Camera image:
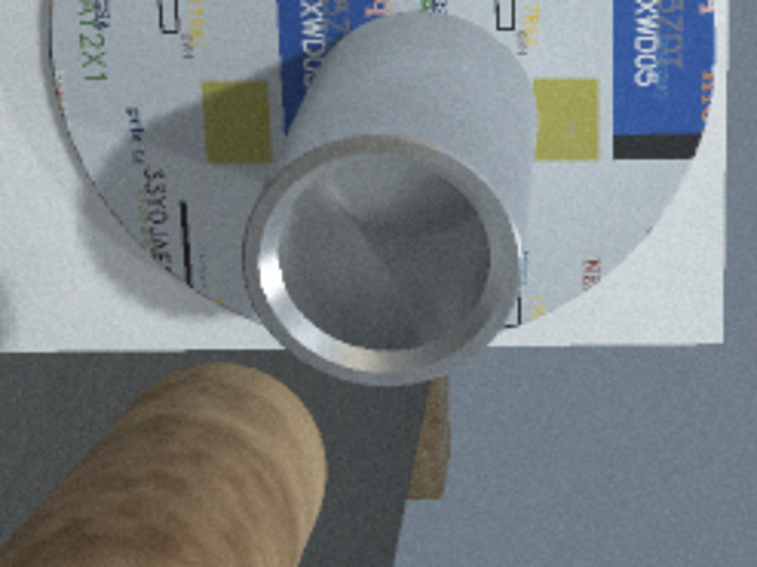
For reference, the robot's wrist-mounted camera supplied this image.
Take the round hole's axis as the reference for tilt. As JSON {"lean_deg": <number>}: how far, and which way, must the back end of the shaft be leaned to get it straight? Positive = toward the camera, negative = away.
{"lean_deg": -18}
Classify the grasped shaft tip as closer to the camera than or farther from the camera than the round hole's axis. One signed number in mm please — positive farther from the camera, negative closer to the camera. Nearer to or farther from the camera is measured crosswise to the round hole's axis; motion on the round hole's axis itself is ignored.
+8.3
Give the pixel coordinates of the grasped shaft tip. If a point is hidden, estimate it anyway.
[214, 475]
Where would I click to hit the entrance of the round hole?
[382, 264]
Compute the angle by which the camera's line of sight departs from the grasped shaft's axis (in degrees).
21
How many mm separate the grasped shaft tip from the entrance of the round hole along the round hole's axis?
36.8 mm
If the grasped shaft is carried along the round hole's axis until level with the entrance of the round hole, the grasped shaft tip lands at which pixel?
[283, 295]
